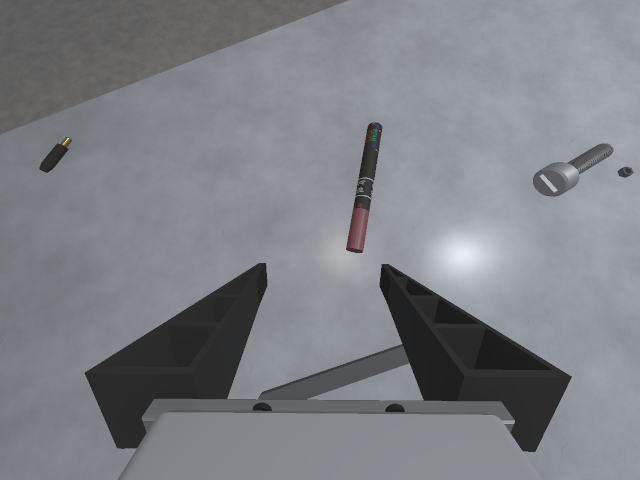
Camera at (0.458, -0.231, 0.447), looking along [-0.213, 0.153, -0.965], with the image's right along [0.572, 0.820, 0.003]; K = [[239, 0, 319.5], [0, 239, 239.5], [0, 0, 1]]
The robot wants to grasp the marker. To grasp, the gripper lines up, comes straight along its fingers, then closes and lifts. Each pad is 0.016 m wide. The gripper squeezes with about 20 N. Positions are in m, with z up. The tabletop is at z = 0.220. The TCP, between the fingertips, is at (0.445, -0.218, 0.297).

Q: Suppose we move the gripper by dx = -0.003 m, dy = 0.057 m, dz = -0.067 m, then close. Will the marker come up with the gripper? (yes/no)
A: yes

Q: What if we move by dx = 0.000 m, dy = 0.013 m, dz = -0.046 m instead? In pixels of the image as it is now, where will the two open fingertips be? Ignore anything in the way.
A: (292, 271) and (379, 272)
